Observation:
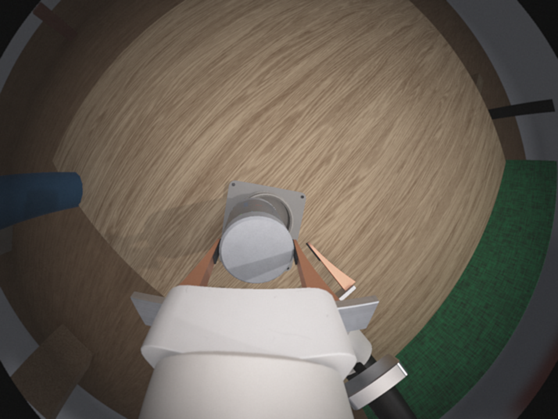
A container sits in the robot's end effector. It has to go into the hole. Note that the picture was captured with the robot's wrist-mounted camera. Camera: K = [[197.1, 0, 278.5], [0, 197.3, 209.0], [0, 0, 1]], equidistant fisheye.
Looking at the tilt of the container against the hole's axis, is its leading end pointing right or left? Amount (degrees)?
left, 1°
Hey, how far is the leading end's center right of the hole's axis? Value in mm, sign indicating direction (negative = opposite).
-13.9
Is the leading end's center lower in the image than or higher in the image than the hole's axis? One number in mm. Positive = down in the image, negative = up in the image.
-0.7
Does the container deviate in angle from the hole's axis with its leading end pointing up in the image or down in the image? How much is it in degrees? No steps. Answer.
up, 6°
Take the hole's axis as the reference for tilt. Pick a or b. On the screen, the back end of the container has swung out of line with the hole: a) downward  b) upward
a
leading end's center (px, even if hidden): (253, 222)
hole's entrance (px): (265, 222)
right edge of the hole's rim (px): (290, 221)
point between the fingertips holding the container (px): (256, 242)
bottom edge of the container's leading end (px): (254, 244)
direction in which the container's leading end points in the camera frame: [-0.15, -0.24, 0.96]
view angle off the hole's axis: 12°
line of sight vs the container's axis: 17°
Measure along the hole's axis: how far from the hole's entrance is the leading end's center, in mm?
Hard to tell from nearly end-on: roughly 0 to 14 mm. A side view would help.
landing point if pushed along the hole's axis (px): (253, 221)
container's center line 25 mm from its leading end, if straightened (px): (253, 227)
